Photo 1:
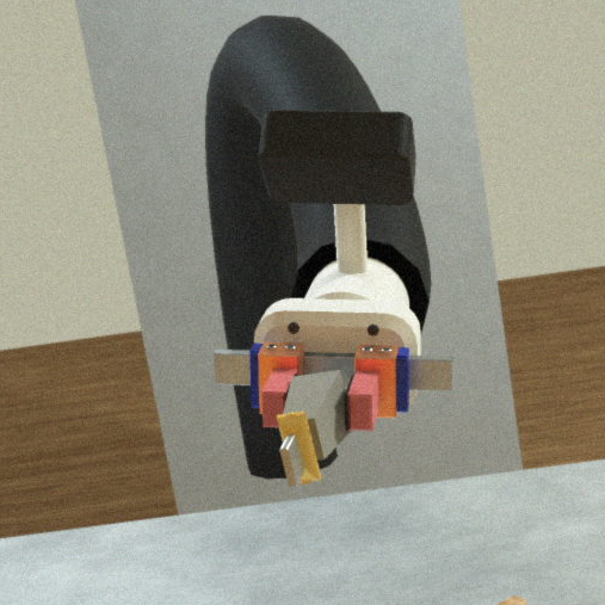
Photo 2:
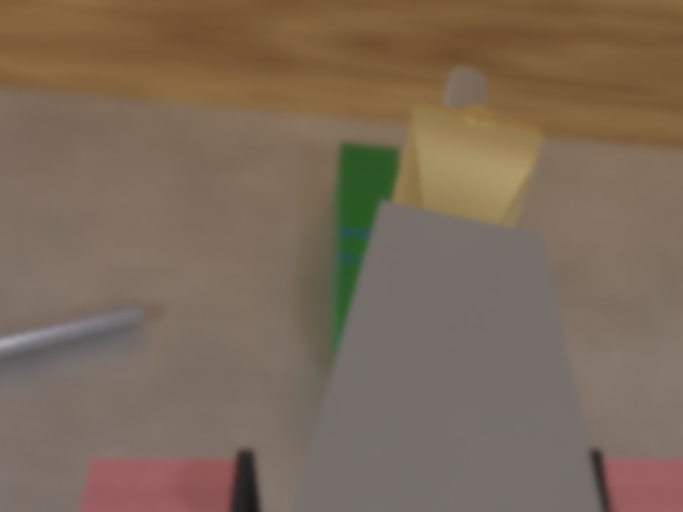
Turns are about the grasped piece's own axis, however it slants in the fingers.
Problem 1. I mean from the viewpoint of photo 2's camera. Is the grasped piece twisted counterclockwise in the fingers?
No
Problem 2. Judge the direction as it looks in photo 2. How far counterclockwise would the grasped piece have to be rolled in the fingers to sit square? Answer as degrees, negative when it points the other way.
11.9
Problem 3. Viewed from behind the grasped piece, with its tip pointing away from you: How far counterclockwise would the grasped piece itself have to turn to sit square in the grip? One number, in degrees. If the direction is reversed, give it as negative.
11.9
